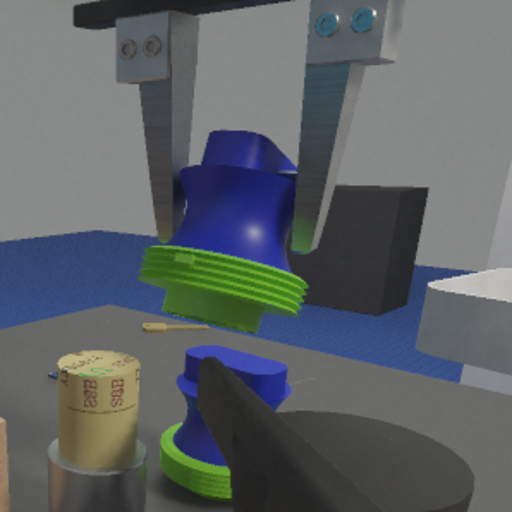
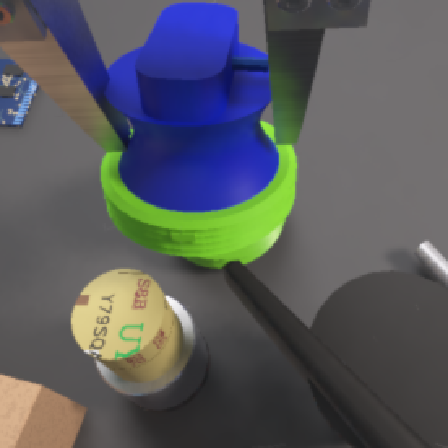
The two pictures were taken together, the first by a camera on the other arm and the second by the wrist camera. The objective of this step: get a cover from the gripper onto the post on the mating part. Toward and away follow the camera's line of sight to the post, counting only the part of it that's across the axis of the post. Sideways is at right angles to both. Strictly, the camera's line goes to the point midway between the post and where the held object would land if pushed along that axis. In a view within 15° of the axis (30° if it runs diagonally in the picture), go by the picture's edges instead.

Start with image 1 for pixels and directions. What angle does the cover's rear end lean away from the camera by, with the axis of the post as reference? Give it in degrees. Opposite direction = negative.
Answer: 15
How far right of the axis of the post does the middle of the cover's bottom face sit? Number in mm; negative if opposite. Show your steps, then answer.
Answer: Leading end at (208, 322), post at (98, 362)
Gap along the axis ≈ 11.2 mm
Pushed straight on, it lands at (205, 356)
Its miss has a component of 106.7 px right
Scale that way ≈ 3.19 px/mm
Offset = 106.7 / 3.19 = 33.4 mm
Final answer: 33.4
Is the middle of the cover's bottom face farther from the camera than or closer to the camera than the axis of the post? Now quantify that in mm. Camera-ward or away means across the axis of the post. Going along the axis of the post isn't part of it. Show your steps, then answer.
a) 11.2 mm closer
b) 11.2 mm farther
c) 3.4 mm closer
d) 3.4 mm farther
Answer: Image 1: leading end at (208, 322), post at (98, 362)
Image 2: leading end at (204, 209), post at (118, 312)
Let g be the gap along the axis, d the offset away from image 1's camera, and s the offset to the right in image 1
s ≈ 33.4 mm
In image 1 it looks 13.2 mm out along the axis: 0.95 g + 0.32 d - 0.03 s = 13.2
In image 2 it looks 5.4 mm out along the axis: 0.42 g + 0.87 d - 0.27 s = 5.4
Solving: g = 11.2 mm, d = 11.2 mm
Final answer: b
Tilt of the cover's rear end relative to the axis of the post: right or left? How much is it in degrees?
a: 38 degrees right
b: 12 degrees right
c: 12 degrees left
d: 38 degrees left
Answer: b
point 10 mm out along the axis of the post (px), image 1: (98, 332)
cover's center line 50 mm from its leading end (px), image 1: (253, 162)
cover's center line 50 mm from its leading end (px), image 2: (191, 46)
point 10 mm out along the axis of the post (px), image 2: (107, 300)
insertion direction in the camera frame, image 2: [0.02, 0.52, 0.85]
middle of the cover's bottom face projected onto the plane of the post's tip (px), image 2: (209, 226)
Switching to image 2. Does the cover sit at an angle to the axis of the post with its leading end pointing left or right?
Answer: left
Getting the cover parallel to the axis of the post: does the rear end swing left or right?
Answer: left
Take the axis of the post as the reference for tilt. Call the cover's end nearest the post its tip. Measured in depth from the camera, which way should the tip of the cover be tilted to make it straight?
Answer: Away from the camera
